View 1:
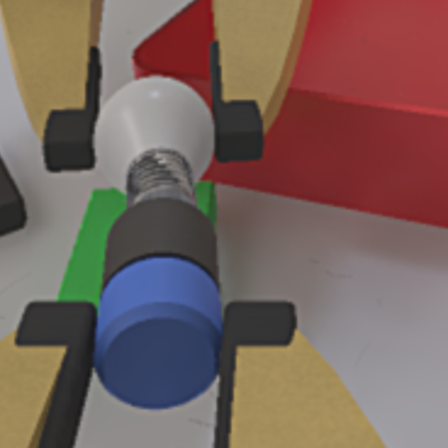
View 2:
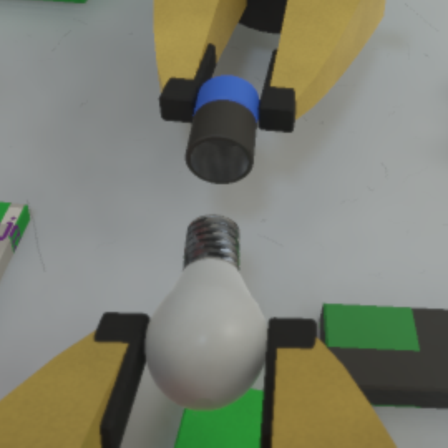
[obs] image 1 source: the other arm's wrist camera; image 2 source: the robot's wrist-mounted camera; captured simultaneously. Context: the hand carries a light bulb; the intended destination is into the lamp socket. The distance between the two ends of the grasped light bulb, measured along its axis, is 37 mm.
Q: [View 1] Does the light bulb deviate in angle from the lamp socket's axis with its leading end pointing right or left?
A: Right

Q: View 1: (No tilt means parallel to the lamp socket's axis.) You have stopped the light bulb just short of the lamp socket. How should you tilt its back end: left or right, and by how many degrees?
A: Right, 4°

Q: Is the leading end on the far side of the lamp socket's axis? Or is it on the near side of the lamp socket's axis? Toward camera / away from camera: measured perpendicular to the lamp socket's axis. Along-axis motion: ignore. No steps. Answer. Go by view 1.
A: Far side

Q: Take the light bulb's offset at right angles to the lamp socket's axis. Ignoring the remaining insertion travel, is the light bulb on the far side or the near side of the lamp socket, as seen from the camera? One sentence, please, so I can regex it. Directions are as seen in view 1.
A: It is on the far side.

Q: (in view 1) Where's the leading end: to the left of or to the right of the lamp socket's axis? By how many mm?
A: 0 mm
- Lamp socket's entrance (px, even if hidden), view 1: (161, 243)
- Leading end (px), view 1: (163, 217)
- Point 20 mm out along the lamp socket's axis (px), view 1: (163, 169)
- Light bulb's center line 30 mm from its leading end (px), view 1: (153, 127)
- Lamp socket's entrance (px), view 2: (219, 161)
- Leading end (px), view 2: (213, 230)
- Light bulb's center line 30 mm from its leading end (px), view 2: (205, 362)
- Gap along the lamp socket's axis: 15 mm
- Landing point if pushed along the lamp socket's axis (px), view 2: (220, 179)
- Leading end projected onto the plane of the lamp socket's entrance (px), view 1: (162, 279)
